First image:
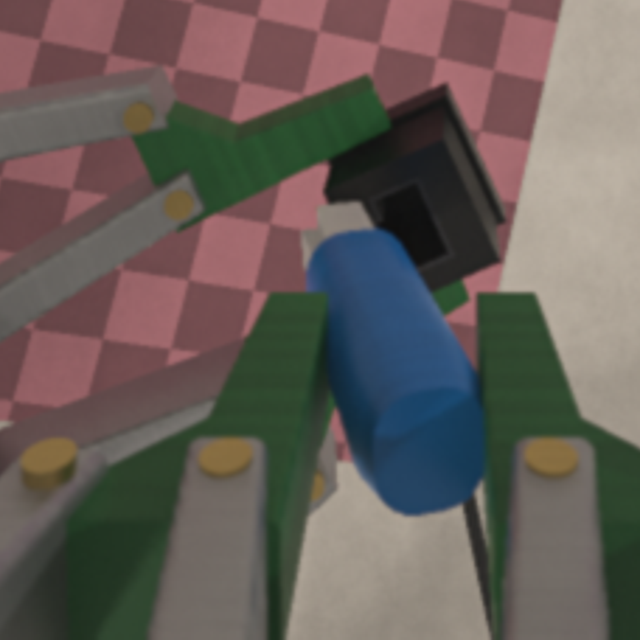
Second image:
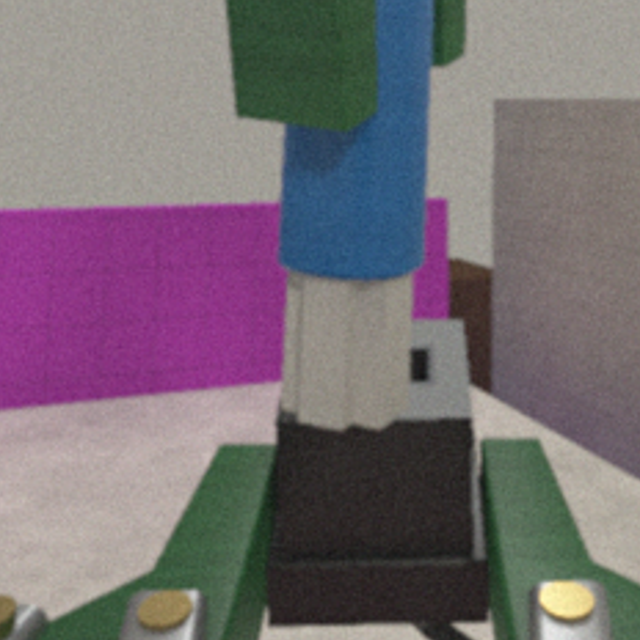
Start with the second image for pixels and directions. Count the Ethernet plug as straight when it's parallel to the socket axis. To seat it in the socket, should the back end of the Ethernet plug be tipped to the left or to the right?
left
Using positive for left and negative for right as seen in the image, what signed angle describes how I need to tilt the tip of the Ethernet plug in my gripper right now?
-4°
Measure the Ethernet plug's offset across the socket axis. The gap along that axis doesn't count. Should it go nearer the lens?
No
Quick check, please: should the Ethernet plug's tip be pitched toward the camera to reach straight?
No
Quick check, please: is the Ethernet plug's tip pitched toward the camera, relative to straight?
Yes
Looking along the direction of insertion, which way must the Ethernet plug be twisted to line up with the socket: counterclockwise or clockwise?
counterclockwise
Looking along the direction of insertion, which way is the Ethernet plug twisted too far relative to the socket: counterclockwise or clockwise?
clockwise
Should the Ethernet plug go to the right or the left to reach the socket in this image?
The right
